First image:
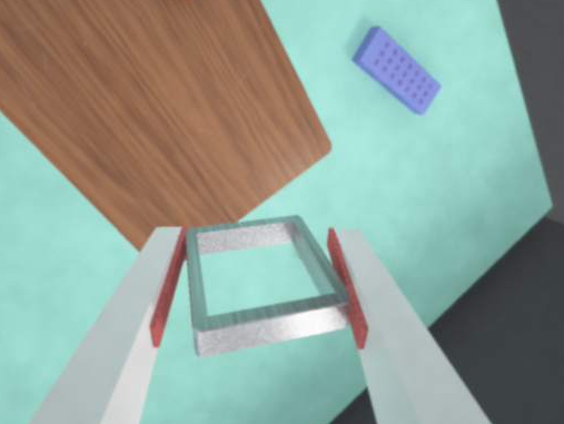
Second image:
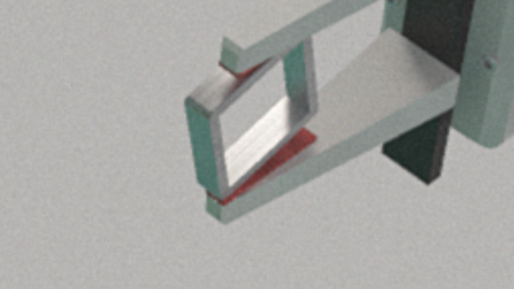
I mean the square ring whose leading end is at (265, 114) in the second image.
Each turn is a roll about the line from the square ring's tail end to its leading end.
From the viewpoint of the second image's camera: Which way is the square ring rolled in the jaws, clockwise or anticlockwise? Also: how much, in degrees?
13 degrees anticlockwise
